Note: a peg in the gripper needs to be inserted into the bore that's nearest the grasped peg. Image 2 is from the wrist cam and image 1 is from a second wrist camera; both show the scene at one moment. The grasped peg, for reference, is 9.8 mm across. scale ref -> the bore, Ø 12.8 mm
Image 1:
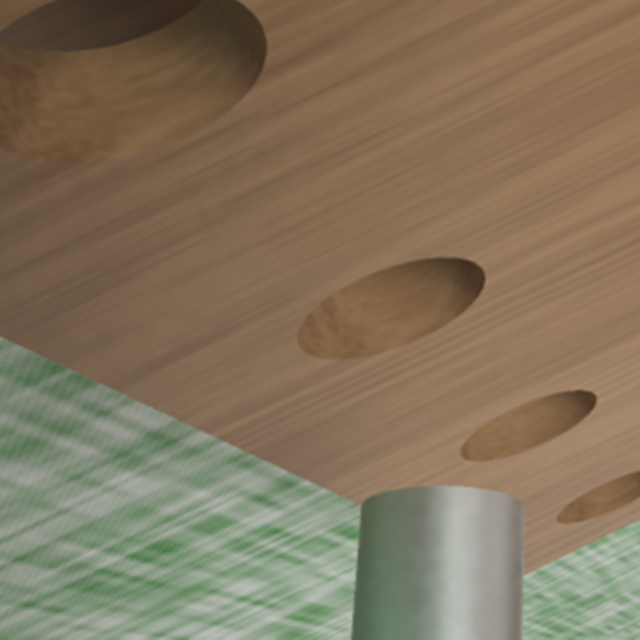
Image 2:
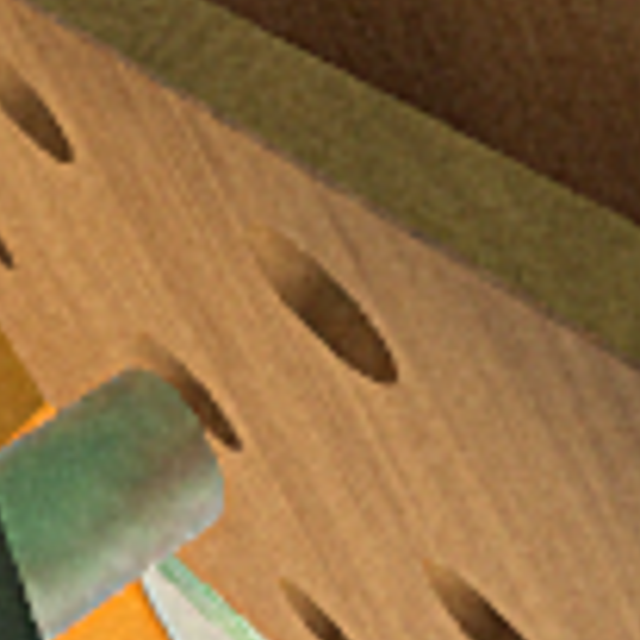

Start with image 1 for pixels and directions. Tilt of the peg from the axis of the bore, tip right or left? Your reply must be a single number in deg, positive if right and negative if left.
+21

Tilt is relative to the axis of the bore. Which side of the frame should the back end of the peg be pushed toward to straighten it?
Right
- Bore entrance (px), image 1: (393, 310)
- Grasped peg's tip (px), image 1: (443, 508)
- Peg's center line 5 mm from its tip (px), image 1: (439, 596)
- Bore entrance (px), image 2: (318, 303)
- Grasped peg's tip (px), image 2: (167, 445)
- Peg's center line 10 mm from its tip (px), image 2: (38, 533)
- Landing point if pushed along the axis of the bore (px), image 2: (312, 291)
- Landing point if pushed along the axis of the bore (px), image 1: (378, 317)

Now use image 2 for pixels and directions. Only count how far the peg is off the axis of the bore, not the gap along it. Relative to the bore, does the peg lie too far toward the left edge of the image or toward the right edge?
It lies too far toward the left edge.

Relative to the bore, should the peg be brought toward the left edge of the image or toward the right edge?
It should be brought toward the right edge.

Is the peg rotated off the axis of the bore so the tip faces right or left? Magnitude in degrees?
10° right
